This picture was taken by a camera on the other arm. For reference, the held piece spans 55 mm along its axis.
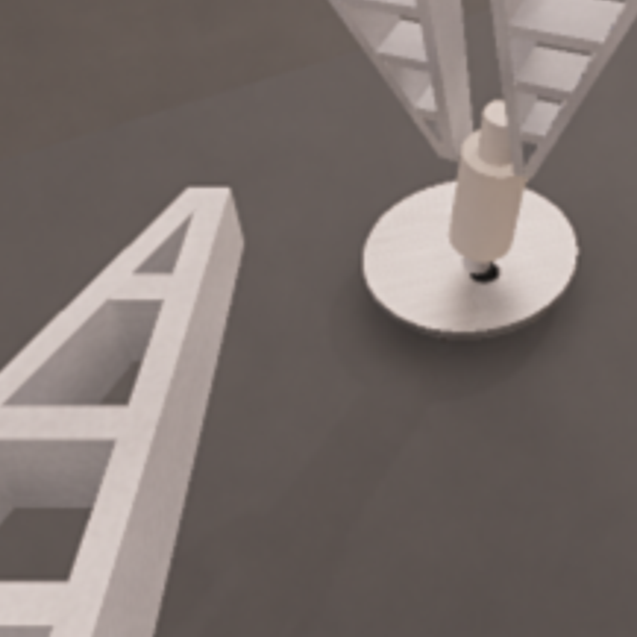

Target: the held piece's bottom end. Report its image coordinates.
(475, 262)
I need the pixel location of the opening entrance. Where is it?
(485, 272)
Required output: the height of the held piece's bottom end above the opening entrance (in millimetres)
2.3 mm
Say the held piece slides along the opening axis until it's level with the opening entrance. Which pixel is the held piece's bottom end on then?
(476, 268)
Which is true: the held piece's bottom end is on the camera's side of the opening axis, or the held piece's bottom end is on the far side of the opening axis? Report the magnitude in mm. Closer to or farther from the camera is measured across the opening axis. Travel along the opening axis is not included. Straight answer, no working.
Far side, 1.5 mm
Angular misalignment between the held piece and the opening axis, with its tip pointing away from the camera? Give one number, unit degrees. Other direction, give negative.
5
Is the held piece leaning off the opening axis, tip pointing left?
Yes
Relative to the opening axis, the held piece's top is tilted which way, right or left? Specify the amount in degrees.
Right, 10°
